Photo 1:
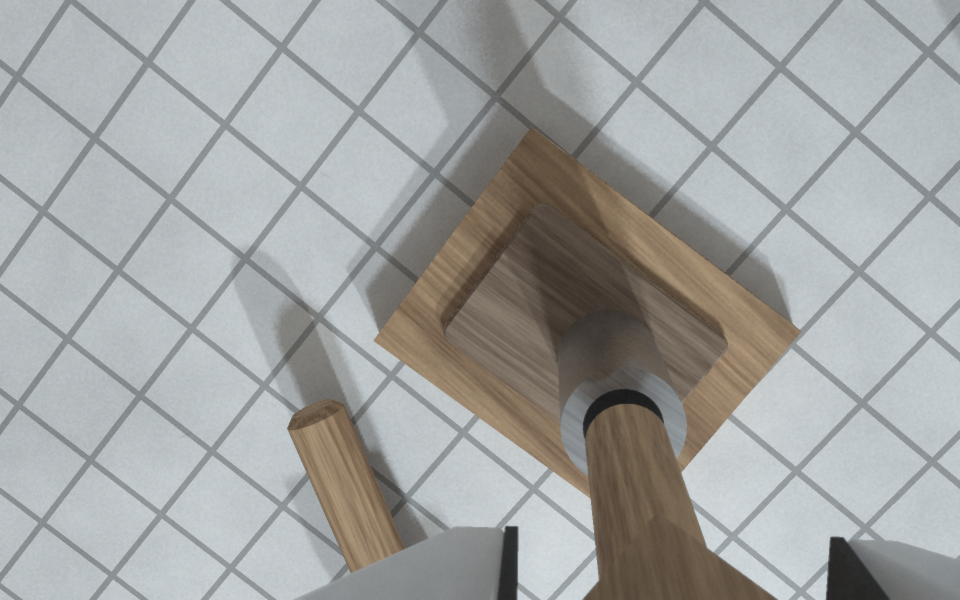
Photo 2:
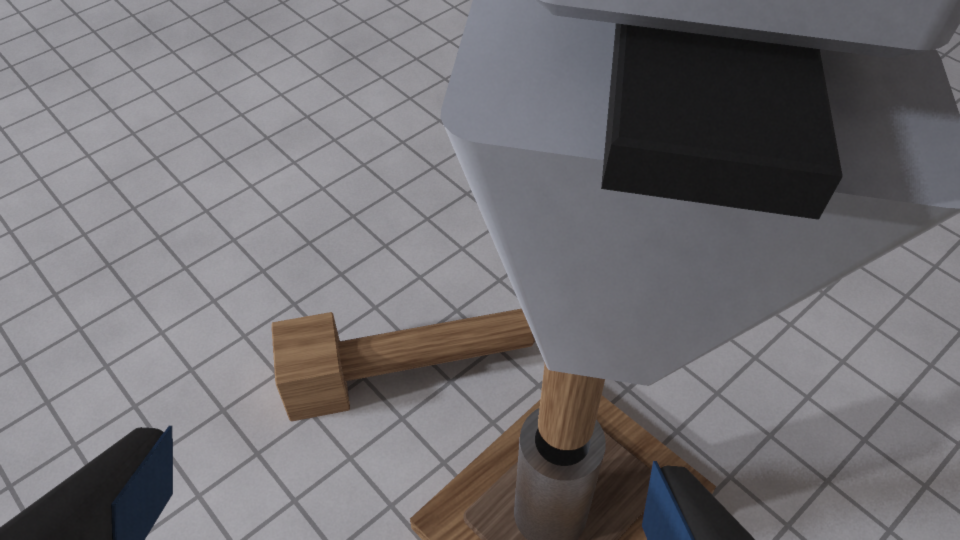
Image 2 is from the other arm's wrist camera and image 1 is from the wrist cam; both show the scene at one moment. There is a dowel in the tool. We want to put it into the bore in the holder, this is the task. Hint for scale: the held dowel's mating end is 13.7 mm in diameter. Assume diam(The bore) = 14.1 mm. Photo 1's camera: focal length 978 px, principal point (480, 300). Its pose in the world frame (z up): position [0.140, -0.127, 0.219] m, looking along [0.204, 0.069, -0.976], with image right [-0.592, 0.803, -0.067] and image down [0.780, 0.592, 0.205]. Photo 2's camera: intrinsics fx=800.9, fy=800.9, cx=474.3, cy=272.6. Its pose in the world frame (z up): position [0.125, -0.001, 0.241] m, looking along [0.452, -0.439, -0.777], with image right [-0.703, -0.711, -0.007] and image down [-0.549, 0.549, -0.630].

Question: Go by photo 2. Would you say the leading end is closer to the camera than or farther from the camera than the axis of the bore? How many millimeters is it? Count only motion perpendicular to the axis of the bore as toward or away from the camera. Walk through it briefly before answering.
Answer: Photo 2: leading end at (565, 428), bore at (562, 440)
Photo 1: leading end at (625, 439), bore at (623, 427)
Let g be the gap along the axis, d the offset away from photo 2's camera, and s the offset to the right in photo 2
s ≈ 0.1 mm
In photo 2 it looks 3.0 mm out along the axis: 0.47 g + 0.88 d = 3.0
In photo 1 it looks 0.0 mm across the axis (right is positive): -0.95 d + 0.3 s = 0.0
Solving: g = 6.3 mm, d = 0.0 mm
Final answer: 0.0 mm
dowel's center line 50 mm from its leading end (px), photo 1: (658, 586)
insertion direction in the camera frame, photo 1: [0.07, -0.20, 0.98]
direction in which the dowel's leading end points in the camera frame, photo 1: [0.07, -0.20, 0.98]
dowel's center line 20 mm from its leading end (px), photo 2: (572, 386)
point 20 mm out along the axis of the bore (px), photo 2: (569, 400)
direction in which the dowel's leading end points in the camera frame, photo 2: [0.01, 0.63, 0.78]
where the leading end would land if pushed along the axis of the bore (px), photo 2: (563, 440)
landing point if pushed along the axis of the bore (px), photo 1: (623, 427)
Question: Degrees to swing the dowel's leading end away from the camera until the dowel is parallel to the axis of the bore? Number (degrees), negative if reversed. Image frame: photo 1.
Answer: 0
